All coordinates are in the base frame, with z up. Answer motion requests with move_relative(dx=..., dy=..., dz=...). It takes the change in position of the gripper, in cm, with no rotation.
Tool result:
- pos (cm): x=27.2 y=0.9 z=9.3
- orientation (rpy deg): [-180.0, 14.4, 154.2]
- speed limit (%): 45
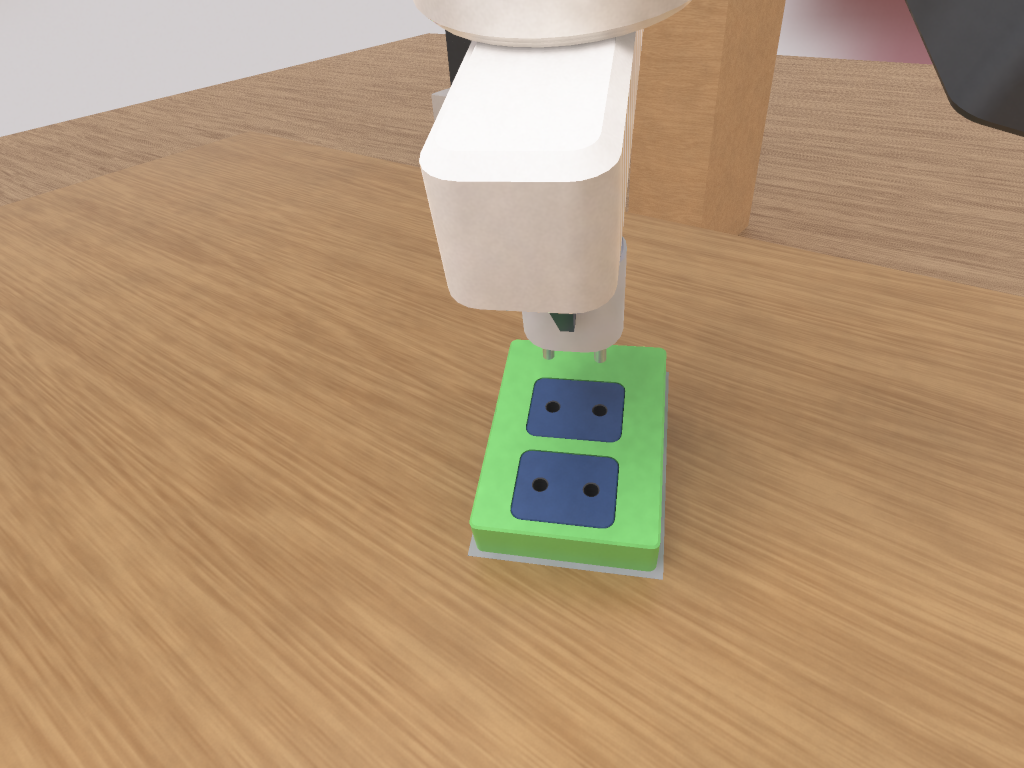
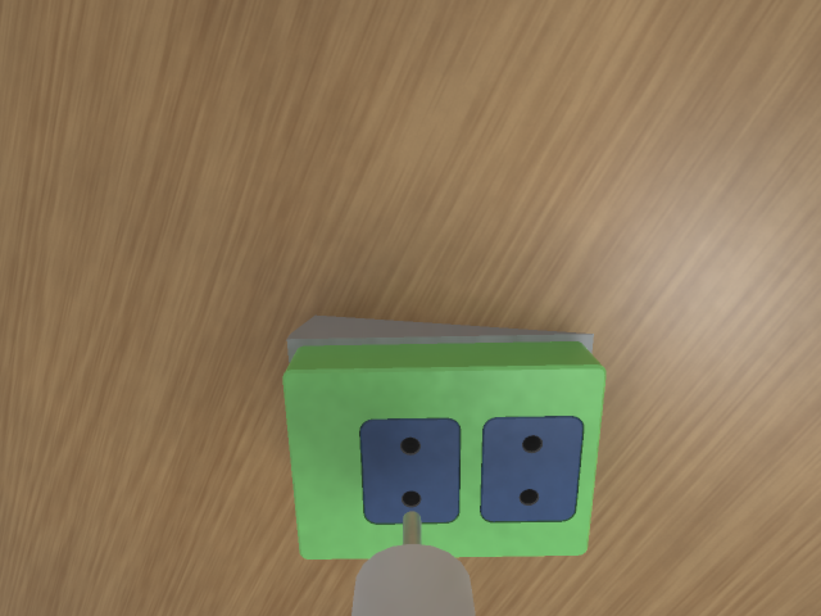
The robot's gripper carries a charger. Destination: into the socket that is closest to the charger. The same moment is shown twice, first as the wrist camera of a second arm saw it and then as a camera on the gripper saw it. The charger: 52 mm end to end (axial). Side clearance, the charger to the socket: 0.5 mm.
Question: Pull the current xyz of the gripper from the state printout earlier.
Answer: x=27.2 y=0.9 z=9.3

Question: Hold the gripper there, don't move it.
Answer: move_relative(dx=0.0, dy=0.0, dz=0.0)
